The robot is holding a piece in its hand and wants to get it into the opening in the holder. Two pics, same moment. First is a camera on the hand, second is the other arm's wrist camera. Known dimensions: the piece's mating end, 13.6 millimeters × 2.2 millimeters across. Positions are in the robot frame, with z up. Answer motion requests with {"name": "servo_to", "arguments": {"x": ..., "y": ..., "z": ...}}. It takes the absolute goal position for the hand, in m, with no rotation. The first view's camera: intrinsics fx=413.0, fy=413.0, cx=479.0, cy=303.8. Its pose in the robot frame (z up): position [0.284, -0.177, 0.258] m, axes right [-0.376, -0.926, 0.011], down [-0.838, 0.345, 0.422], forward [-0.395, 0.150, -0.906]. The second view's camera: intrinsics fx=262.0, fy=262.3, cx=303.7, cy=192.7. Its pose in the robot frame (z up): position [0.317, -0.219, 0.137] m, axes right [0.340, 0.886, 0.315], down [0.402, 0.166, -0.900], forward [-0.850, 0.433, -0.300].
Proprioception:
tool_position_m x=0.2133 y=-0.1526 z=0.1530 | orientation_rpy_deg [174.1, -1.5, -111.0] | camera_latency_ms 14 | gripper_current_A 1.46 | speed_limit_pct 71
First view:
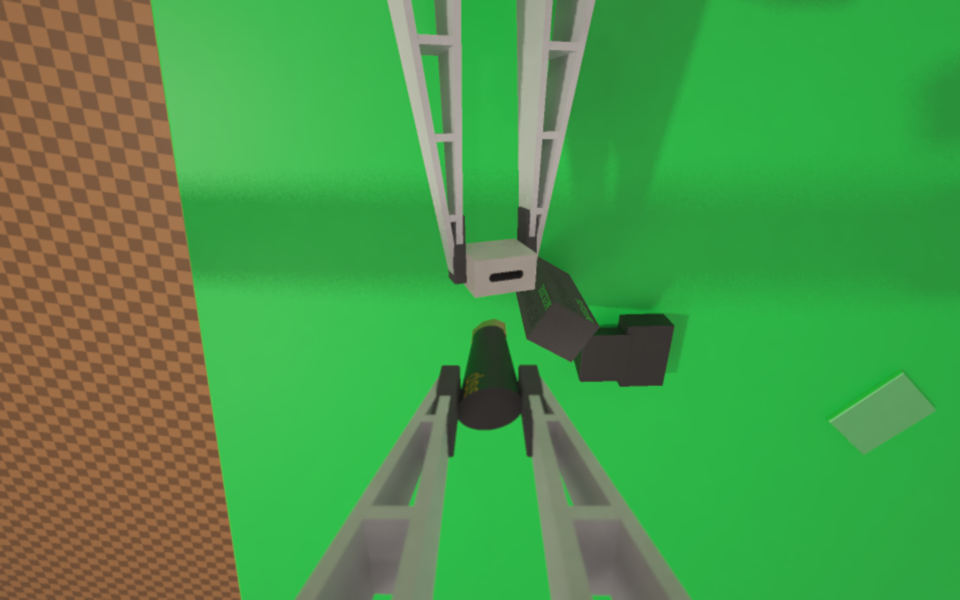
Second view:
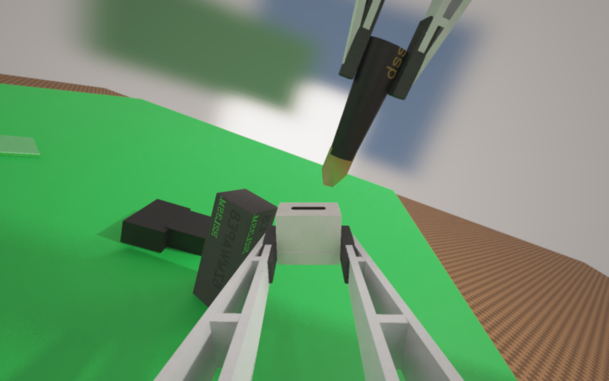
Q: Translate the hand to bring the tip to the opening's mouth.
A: {"name": "servo_to", "arguments": {"x": 0.2260, "y": -0.1659, "z": 0.1448}}
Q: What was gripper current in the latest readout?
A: 1.46 A
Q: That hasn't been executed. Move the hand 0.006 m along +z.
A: {"name": "servo_to", "arguments": {"x": 0.2133, "y": -0.1526, "z": 0.1590}}
